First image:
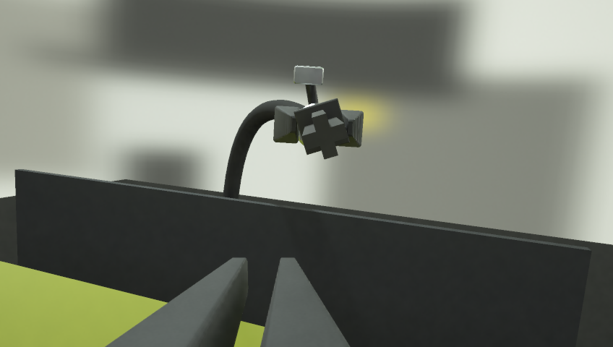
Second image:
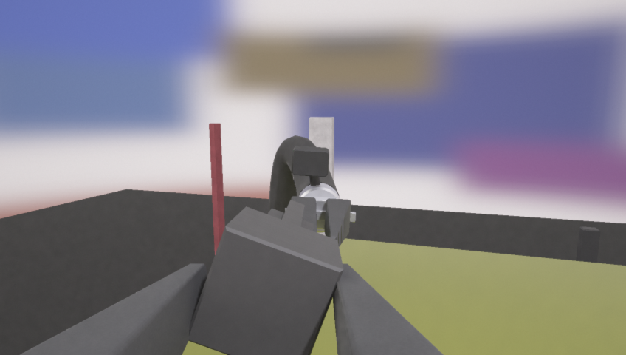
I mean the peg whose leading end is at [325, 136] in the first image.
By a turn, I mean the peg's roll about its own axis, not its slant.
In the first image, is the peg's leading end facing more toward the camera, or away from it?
toward
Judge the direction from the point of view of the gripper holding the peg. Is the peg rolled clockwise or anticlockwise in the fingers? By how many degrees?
20 degrees clockwise
